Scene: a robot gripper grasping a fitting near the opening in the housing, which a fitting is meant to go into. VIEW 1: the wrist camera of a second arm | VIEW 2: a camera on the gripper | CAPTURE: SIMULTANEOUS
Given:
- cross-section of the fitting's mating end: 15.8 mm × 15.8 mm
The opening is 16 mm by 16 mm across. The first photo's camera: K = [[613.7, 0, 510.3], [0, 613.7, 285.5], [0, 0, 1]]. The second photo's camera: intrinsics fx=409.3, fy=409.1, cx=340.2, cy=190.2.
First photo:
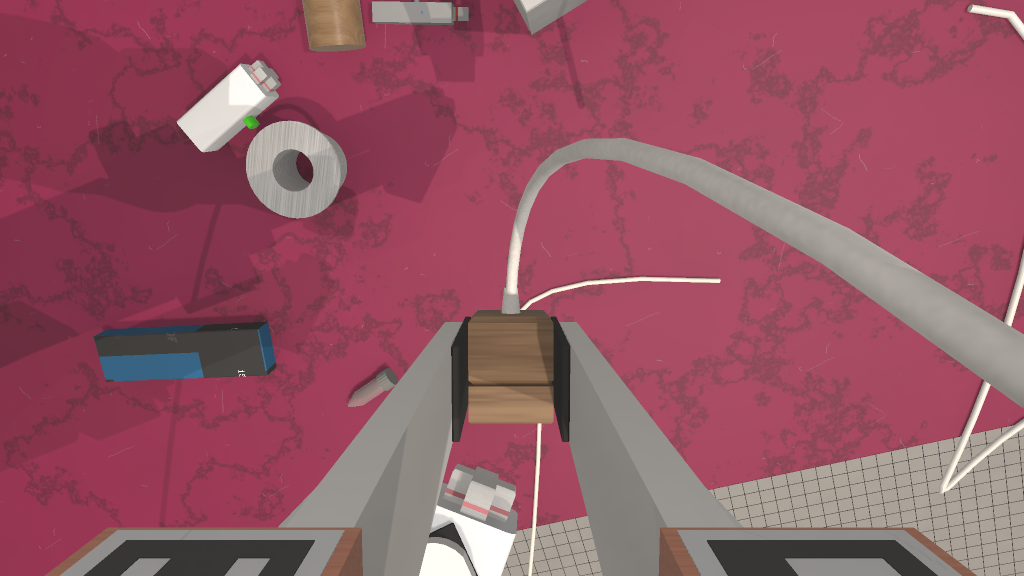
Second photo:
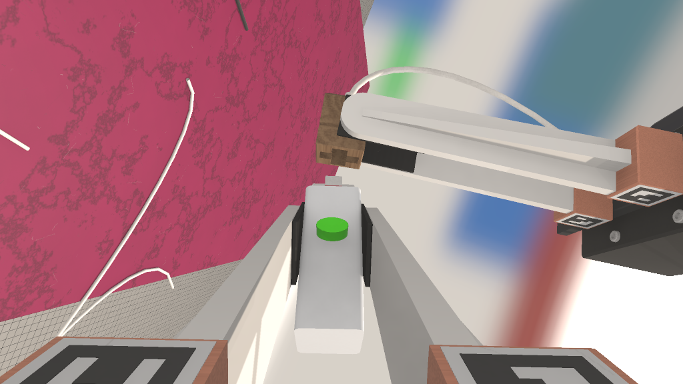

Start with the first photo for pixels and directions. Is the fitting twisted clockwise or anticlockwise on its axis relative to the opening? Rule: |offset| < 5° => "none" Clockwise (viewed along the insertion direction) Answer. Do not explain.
none

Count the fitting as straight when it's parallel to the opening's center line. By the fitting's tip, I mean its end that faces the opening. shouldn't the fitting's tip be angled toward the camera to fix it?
yes

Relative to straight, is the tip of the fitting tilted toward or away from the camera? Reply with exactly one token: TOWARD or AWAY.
AWAY

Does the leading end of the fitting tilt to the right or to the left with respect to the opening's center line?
Right

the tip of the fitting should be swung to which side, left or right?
left
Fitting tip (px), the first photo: [486, 477]
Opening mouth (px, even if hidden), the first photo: [510, 412]
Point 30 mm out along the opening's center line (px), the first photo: [510, 535]
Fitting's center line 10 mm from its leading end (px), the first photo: [471, 517]
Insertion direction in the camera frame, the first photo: [0.00, -1.00, -0.05]
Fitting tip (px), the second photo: [333, 188]
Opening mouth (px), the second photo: [338, 157]
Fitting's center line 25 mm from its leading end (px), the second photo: [331, 245]
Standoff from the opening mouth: 16 mm
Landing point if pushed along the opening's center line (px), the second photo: [339, 151]
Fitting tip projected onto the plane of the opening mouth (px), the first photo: [485, 412]
